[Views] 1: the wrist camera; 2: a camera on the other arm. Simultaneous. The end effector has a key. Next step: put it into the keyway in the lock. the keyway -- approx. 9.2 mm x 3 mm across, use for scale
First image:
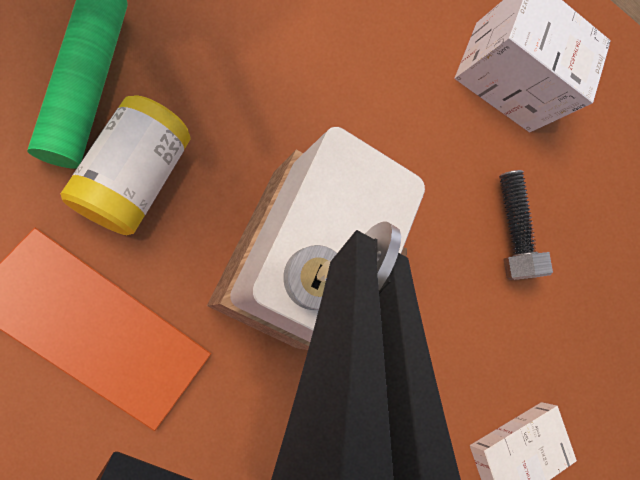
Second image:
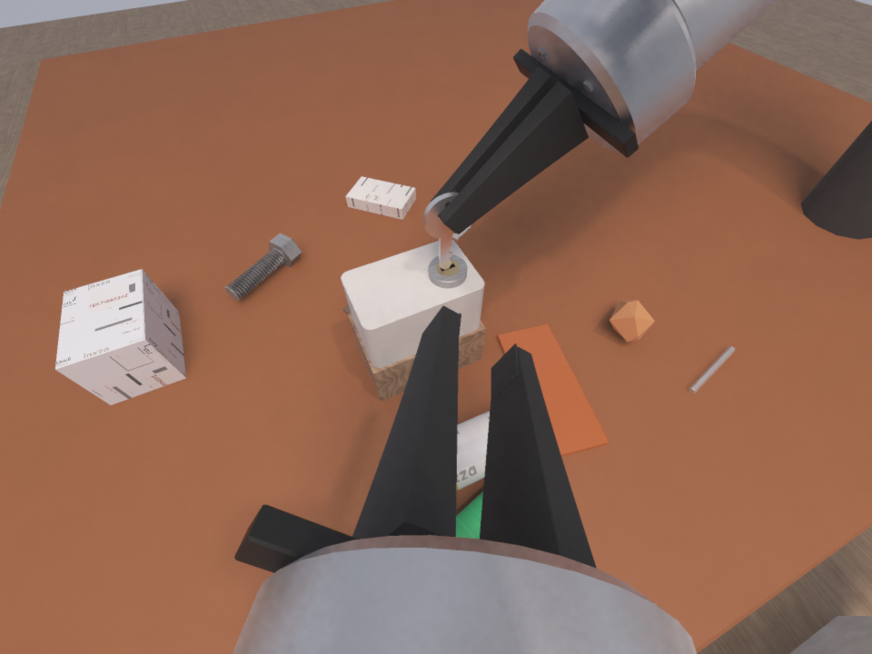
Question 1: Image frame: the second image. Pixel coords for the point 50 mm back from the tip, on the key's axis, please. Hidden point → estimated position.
[446, 197]
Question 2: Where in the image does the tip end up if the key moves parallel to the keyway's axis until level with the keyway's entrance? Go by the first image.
[320, 274]
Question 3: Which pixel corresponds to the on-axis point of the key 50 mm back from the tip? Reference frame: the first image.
[388, 258]
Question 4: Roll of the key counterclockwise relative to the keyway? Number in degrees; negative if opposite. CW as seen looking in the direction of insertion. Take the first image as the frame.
0.0
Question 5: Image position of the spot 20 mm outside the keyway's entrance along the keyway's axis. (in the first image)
[341, 272]
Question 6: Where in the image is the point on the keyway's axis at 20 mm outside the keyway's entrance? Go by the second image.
[448, 242]
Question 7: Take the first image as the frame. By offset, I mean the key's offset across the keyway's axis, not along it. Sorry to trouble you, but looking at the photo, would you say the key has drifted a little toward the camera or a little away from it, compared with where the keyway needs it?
away
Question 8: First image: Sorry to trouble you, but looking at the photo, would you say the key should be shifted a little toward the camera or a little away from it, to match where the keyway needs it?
toward
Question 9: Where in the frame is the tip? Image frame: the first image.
[320, 274]
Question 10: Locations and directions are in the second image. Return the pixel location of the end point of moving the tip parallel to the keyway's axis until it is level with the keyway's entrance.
[446, 268]
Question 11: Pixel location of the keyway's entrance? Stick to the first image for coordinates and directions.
[319, 276]
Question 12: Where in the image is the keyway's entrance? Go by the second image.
[447, 267]
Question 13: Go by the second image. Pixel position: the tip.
[446, 267]
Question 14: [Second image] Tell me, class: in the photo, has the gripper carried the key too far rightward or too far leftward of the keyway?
It has carried it too far leftward.
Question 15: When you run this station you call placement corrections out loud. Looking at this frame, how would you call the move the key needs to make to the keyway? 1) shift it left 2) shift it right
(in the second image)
2
